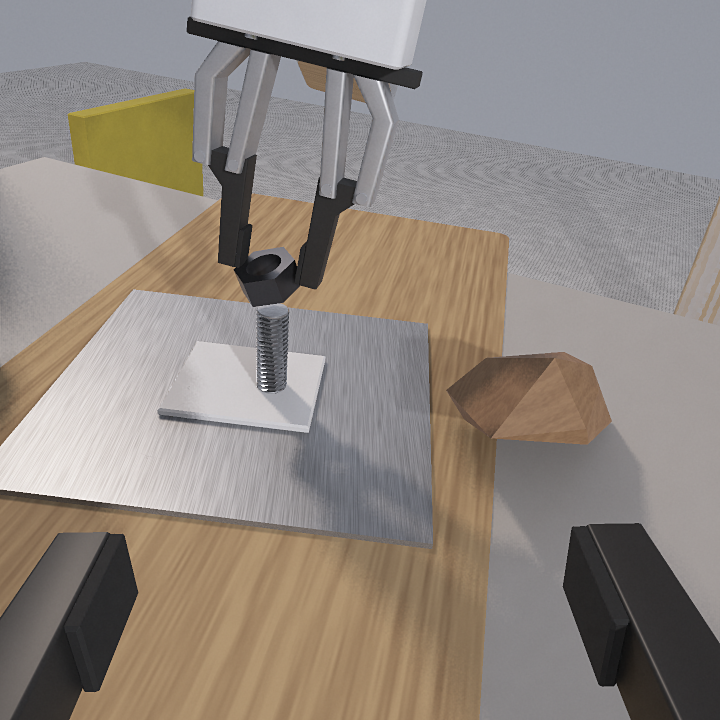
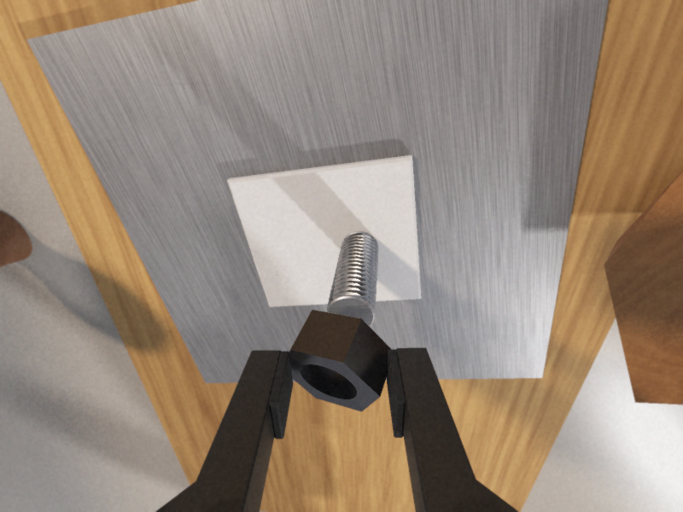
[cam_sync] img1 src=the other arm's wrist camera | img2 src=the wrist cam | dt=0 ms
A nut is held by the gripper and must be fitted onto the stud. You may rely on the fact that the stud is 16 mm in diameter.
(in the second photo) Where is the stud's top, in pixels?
(350, 316)
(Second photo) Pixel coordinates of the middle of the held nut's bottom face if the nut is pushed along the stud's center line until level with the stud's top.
(349, 316)
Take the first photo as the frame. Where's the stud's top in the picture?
(272, 309)
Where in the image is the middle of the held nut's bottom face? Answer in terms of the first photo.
(272, 288)
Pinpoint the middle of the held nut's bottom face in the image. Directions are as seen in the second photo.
(345, 340)
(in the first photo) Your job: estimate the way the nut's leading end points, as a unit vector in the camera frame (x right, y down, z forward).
[0.23, 0.73, 0.65]
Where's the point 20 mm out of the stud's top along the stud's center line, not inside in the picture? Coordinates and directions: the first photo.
(273, 270)
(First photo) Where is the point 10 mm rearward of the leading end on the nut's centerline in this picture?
(266, 271)
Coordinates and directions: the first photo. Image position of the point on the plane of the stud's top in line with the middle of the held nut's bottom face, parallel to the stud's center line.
(272, 309)
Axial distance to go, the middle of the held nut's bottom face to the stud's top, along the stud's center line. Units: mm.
11.0 mm
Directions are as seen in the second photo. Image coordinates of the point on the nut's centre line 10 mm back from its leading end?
(333, 370)
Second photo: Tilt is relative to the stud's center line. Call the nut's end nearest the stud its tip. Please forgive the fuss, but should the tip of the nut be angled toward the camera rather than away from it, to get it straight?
No
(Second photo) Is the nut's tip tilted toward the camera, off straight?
Yes.
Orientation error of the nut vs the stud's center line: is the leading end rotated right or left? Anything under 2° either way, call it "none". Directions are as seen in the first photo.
Right
